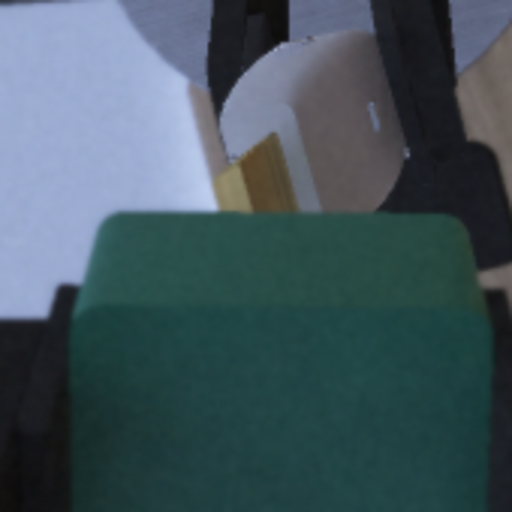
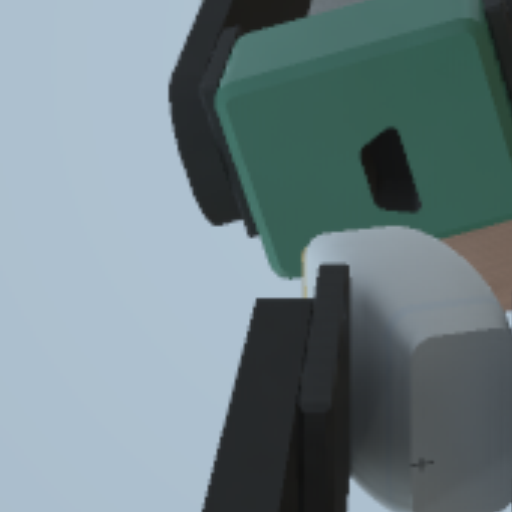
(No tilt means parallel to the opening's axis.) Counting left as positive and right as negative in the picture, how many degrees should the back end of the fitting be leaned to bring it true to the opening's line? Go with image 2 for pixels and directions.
19°

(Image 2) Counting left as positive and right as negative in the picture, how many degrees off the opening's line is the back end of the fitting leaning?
-19°

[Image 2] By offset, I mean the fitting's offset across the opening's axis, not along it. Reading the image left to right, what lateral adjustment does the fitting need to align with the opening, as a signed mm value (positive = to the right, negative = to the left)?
+5 mm

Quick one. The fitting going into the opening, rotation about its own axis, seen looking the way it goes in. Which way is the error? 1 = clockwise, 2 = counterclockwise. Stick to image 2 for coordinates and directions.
1

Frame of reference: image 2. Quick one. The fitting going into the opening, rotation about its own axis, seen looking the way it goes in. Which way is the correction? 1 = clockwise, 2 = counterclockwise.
2

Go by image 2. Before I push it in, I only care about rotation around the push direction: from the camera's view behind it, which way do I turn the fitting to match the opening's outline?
Counterclockwise

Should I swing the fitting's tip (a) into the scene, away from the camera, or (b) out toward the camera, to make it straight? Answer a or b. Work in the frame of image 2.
b

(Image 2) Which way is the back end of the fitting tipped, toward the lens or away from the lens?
Toward the lens

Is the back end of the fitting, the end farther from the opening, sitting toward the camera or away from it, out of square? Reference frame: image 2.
Toward the camera
